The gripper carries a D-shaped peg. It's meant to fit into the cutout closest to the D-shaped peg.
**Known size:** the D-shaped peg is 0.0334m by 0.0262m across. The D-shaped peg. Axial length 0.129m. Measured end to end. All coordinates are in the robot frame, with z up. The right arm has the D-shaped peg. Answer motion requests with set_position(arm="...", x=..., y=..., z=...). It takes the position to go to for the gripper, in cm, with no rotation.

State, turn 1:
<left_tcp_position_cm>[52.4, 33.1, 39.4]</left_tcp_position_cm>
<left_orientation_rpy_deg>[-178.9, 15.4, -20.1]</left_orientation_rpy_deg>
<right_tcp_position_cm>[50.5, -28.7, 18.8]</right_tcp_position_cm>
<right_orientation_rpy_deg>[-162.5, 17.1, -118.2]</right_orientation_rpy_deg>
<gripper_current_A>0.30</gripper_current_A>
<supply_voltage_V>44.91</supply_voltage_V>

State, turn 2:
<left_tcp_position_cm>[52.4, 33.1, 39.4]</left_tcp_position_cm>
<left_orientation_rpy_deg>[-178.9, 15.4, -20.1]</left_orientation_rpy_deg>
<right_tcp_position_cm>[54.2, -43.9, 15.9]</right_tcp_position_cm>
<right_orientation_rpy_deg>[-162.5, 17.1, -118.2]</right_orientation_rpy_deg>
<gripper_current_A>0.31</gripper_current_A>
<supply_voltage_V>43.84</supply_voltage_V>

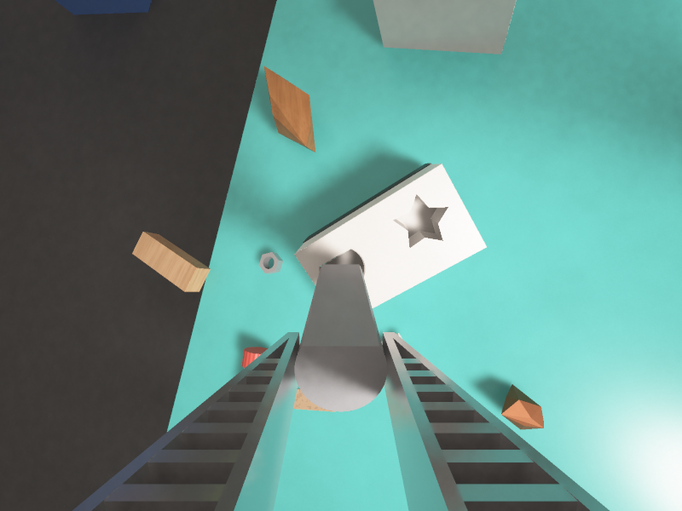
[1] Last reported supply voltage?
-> 43.84 V
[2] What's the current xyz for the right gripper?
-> [54.2, -43.9, 15.9]
